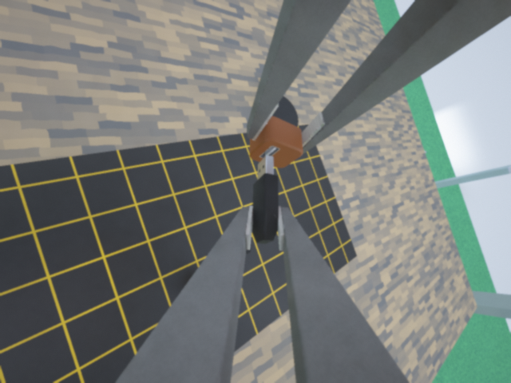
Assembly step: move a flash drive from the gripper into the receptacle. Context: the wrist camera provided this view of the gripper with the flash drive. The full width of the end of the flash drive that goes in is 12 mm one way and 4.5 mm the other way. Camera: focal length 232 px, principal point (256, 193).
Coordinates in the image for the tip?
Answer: (265, 160)

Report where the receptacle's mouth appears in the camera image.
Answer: (269, 152)

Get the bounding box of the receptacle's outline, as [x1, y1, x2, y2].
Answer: [259, 145, 279, 159]

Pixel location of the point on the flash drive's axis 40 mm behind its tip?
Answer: (264, 230)

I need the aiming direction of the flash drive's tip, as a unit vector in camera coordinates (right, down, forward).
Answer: [0.02, -0.93, 0.36]

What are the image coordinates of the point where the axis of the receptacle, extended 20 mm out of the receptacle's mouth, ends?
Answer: (269, 184)

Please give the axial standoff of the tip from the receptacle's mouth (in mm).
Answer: 5 mm

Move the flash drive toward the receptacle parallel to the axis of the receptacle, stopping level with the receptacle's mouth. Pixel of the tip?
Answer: (265, 153)

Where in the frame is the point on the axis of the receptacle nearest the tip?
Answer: (269, 160)

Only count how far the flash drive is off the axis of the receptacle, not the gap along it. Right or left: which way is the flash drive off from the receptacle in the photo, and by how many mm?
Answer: Left, 2 mm

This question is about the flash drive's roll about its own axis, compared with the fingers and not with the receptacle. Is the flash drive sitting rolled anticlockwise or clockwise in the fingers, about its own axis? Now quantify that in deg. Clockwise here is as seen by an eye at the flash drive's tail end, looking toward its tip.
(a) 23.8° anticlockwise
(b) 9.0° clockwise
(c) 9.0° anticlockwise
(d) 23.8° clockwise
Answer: d

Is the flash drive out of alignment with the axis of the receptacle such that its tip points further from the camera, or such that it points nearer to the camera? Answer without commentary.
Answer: Nearer

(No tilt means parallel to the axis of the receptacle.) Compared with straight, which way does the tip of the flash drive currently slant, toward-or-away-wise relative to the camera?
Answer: Toward the camera

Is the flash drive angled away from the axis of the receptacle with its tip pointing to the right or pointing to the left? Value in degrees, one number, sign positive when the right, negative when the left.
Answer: +0.6

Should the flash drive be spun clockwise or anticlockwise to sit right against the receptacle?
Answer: clockwise

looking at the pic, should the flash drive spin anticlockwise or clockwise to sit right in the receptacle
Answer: clockwise

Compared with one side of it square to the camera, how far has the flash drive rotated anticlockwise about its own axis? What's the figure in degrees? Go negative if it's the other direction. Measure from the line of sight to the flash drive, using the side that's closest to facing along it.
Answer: -23.8

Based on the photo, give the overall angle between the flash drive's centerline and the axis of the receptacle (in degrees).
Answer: 3.0°
